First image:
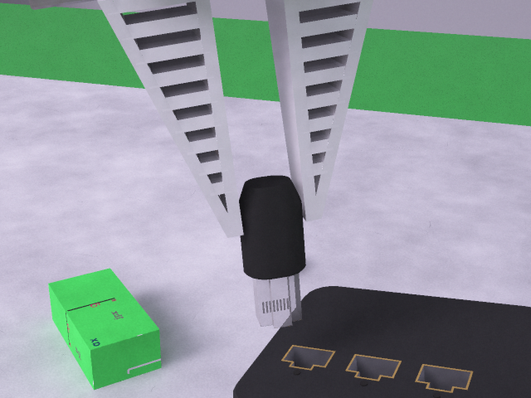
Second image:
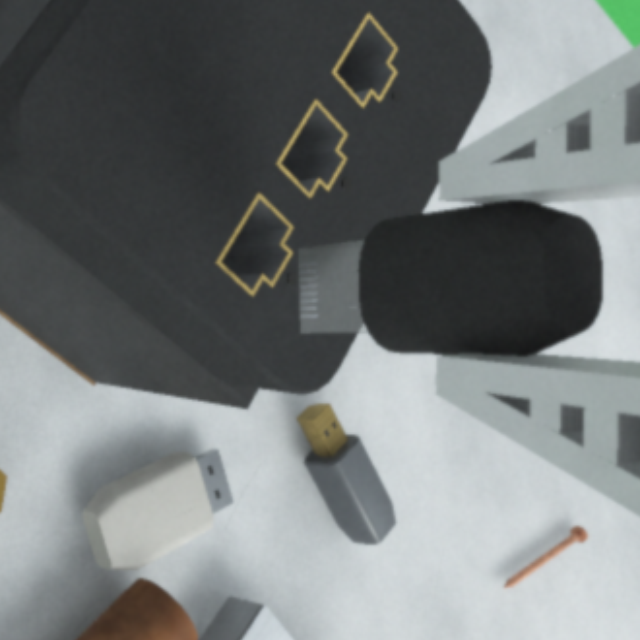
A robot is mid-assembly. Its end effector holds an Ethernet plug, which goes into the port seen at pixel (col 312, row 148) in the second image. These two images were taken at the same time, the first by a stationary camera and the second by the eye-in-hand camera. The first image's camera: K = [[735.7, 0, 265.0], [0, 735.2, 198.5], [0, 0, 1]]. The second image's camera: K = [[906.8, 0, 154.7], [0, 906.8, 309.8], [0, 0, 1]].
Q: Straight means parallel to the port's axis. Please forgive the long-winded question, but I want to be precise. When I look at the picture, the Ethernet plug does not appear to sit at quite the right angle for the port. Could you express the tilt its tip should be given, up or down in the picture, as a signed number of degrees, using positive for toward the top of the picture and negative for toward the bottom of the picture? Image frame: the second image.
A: +2°
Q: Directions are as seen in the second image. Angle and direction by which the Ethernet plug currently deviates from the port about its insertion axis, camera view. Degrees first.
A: 36° counterclockwise
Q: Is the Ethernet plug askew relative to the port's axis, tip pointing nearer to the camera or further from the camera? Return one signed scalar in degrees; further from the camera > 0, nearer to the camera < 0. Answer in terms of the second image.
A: 1
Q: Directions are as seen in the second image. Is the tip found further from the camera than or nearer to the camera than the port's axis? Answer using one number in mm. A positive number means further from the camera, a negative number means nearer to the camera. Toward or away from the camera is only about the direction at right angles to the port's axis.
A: -14.2
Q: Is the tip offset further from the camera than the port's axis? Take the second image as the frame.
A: no
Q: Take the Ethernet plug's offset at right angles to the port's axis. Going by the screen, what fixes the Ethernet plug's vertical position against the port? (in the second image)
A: Bring it higher
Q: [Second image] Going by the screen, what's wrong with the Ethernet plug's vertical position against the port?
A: It's low
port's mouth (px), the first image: (373, 365)
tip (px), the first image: (278, 318)
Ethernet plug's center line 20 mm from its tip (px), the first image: (273, 251)
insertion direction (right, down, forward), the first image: [0.11, 0.93, 0.35]
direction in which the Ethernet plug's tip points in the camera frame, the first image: [0.08, 0.94, 0.33]
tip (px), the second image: (316, 290)
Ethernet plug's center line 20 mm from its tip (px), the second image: (426, 283)
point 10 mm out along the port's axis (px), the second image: (357, 139)
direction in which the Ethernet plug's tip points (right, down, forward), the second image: [-0.50, 0.02, 0.87]
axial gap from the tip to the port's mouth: 13.9 mm
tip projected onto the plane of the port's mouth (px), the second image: (255, 291)
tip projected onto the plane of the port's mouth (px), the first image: (284, 361)
